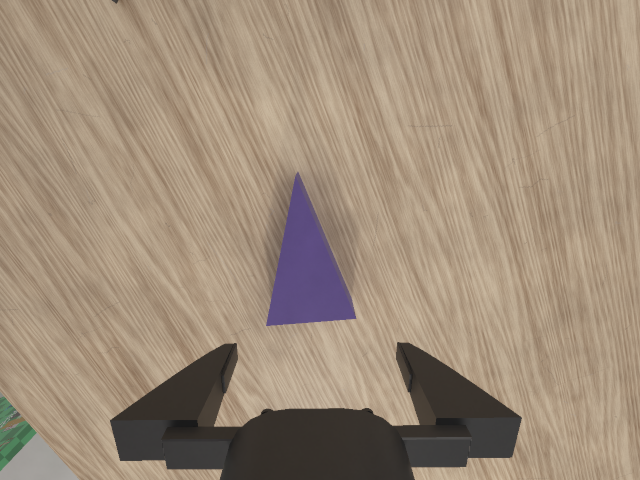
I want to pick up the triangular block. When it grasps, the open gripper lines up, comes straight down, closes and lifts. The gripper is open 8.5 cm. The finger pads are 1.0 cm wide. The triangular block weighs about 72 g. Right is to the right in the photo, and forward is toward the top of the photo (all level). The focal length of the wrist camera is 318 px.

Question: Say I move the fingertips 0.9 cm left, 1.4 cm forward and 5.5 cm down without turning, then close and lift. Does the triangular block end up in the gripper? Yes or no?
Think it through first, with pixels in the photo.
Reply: Open fingertips: (241, 282) and (365, 281)
Their height above the table: 1.2 cm
Way in: clear.
The fingers overlap it by 1.5 cm from their tips.
Width at the pads: 4.8 cm
Once gripped, the pads press on it about 15° from head-on.
Weight: about 72 g
Center of mass: (306, 269), 1.0 cm horizontally from the middle of where it's gripped
The pads can hold that.
Answer: Yes
